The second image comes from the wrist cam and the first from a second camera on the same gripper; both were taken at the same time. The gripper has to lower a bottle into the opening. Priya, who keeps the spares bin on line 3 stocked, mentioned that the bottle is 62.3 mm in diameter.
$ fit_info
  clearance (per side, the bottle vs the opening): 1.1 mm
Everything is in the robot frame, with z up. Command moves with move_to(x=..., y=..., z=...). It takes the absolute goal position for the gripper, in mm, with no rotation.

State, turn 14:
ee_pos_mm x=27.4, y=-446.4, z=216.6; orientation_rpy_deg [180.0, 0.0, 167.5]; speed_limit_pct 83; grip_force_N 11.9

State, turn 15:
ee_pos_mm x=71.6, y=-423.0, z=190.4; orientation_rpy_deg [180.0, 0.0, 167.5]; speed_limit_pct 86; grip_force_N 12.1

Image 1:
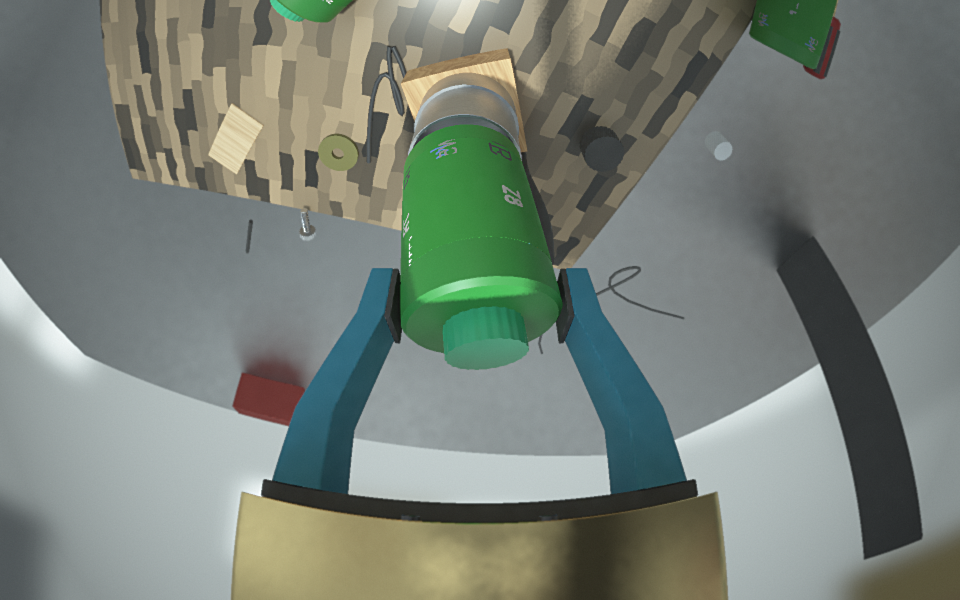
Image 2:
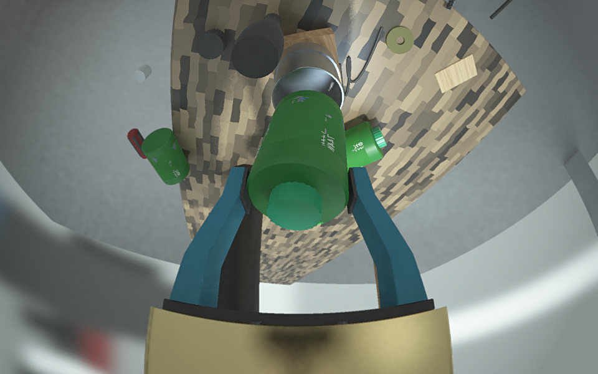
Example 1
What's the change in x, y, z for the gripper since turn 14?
x=44.2, y=23.4, z=-26.2

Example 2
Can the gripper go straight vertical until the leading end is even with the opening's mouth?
move_to(x=71.6, y=-423.0, z=169.6)
